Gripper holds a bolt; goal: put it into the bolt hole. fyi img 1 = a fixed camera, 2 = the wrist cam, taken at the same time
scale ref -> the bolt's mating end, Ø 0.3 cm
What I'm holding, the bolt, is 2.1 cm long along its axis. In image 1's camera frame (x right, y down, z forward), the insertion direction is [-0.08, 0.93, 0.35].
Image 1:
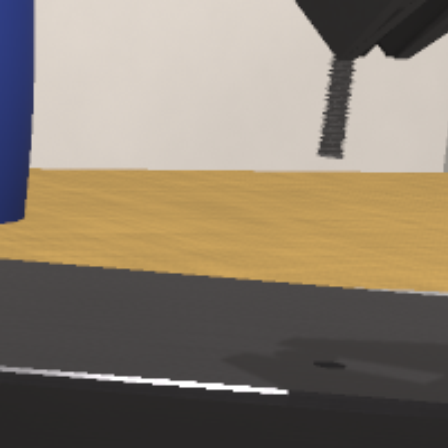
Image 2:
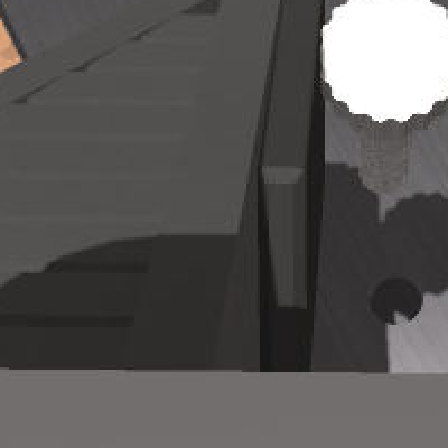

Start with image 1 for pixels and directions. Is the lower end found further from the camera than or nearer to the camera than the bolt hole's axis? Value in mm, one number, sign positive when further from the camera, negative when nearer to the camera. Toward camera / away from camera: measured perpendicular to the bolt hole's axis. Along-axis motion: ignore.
0.0
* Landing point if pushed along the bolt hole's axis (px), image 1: (307, 362)
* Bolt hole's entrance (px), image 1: (329, 365)
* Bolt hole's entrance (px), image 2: (396, 298)
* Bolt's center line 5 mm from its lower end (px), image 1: (336, 107)

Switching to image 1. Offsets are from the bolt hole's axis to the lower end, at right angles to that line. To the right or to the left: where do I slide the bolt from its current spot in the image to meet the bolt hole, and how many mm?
To the right, 2.5 mm
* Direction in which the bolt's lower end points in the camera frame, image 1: [-0.11, 0.93, 0.35]
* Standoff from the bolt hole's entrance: 21.9 mm
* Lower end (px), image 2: (383, 170)
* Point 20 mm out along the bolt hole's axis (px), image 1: (351, 177)

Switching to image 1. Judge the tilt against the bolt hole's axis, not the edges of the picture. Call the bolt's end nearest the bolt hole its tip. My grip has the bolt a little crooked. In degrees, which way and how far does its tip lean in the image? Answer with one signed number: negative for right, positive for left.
1.7°
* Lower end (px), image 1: (329, 156)
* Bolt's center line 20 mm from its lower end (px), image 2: (389, 62)
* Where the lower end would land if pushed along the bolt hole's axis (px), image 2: (383, 265)

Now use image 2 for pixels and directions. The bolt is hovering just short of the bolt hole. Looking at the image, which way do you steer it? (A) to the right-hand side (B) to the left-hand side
A
